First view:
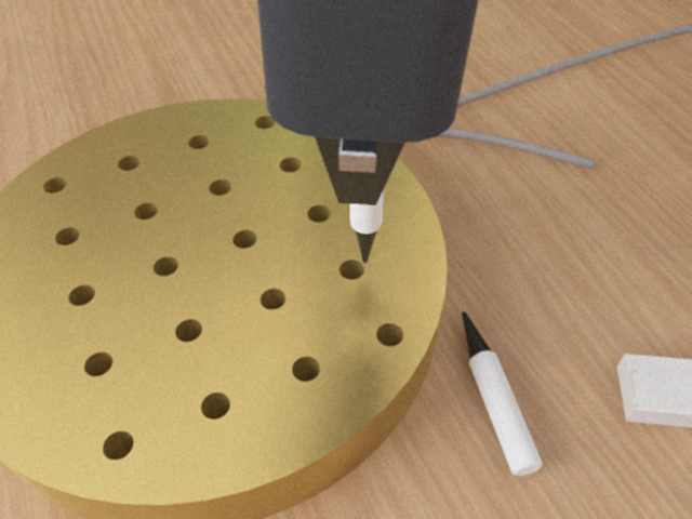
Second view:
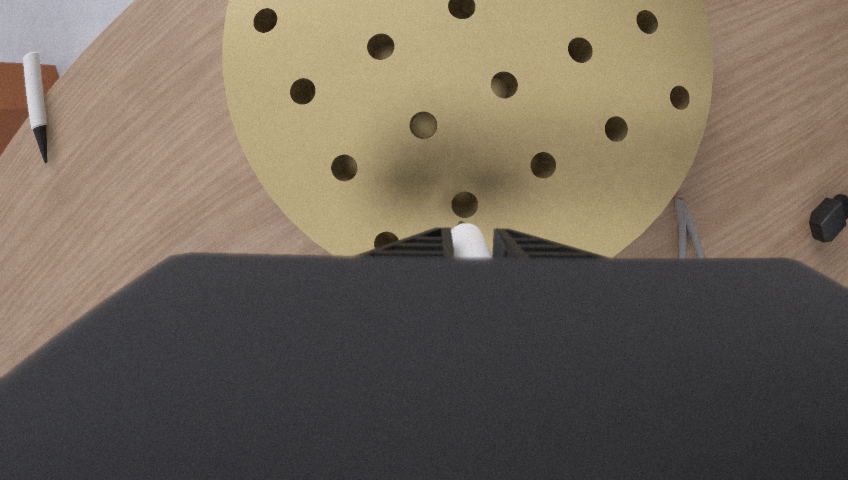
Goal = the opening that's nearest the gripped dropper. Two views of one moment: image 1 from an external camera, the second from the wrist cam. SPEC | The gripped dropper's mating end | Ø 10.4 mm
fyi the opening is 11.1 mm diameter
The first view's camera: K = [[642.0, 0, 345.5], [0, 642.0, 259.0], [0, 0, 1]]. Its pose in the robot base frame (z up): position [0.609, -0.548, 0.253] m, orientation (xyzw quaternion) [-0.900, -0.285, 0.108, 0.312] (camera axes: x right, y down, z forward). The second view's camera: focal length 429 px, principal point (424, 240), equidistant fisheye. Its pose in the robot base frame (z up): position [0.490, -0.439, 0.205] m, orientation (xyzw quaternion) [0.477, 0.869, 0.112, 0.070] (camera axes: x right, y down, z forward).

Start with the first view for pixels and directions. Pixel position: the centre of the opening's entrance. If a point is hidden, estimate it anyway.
(351, 269)
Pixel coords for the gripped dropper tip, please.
(365, 261)
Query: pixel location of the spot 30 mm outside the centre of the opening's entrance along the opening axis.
(351, 223)
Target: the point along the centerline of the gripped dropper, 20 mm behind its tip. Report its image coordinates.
(366, 230)
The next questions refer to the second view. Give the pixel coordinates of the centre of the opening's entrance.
(464, 204)
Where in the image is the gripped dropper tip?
(461, 223)
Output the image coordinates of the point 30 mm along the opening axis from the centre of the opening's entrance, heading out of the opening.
(471, 220)
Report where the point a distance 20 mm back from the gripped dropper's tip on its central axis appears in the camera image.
(464, 236)
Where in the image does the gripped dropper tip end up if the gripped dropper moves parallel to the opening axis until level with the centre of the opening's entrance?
(459, 218)
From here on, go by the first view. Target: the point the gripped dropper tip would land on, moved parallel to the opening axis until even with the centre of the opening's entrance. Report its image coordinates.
(365, 273)
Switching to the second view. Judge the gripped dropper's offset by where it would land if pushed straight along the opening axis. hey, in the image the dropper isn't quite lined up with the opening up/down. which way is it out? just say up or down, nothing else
down
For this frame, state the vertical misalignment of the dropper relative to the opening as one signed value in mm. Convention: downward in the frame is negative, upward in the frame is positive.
-5.8 mm
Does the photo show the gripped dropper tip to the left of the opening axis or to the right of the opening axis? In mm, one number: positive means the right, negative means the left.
-2.1
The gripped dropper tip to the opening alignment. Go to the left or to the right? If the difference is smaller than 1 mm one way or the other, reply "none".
right
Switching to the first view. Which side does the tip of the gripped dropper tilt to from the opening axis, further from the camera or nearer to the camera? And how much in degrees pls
0 degrees
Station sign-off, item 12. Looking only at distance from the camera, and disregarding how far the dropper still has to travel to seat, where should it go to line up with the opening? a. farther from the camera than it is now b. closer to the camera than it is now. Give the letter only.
a
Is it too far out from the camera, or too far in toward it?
Too far in toward the camera, 2.3 mm.
